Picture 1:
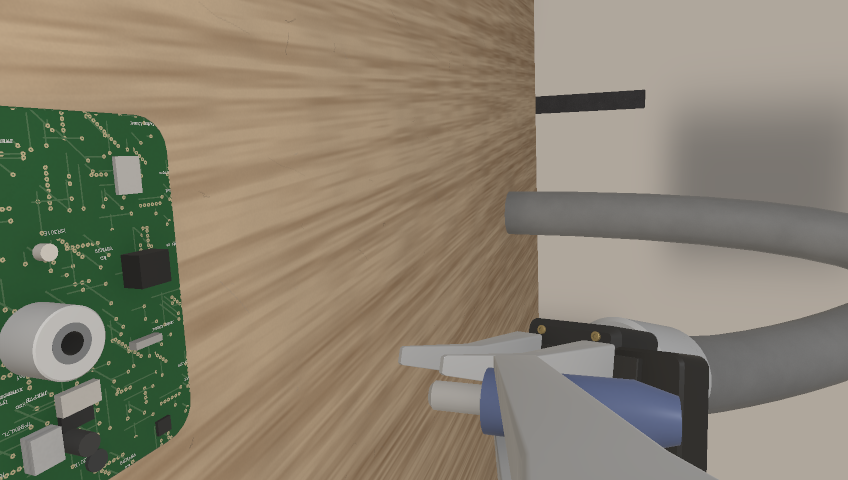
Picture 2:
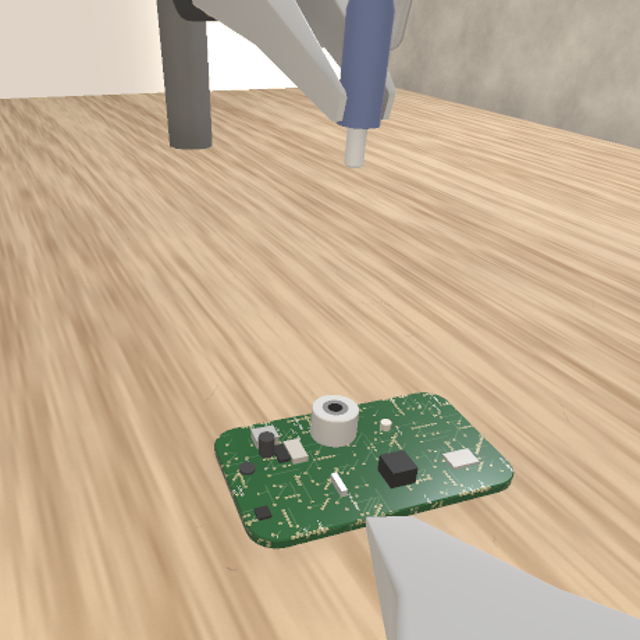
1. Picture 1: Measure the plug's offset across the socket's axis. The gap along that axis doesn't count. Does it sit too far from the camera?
Yes.
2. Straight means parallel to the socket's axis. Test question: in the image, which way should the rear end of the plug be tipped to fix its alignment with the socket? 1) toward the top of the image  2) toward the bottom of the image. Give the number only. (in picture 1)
2
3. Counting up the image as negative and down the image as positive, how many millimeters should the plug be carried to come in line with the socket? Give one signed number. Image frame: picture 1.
-0.8 mm
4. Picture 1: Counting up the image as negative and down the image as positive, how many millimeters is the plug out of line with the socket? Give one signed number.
+0.8 mm
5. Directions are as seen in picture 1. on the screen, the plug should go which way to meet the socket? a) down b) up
b
